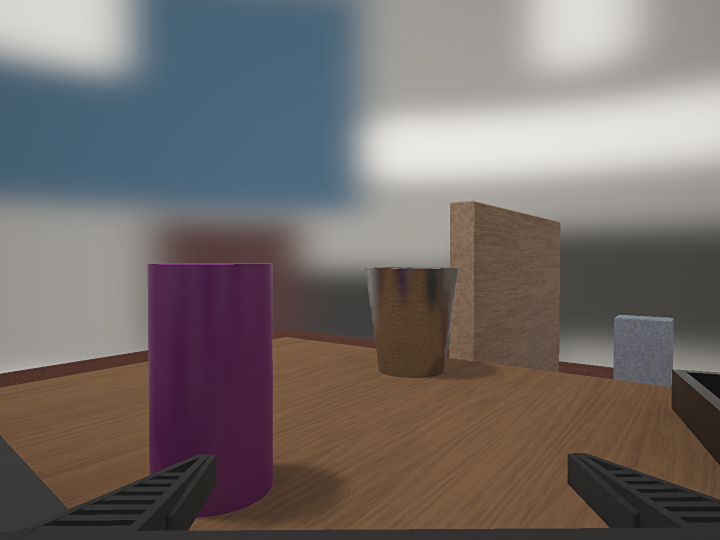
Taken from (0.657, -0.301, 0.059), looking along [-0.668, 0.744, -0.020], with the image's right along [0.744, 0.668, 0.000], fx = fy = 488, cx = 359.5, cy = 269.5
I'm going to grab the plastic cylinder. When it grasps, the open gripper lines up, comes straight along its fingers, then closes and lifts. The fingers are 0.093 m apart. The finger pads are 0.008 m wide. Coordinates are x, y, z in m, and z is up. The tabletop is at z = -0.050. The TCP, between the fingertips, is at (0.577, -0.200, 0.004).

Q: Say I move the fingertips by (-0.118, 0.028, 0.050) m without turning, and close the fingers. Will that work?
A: Yes

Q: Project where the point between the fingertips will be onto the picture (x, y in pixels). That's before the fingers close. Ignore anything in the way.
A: (229, 271)

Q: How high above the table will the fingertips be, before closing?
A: 0.104 m

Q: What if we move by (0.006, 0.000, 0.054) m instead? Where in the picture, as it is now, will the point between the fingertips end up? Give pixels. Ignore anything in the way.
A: (410, 267)

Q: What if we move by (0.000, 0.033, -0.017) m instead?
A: (457, 488)

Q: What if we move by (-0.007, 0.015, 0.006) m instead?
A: (405, 425)

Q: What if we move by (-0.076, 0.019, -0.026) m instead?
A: (271, 463)

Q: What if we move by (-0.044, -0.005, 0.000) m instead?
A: (273, 434)
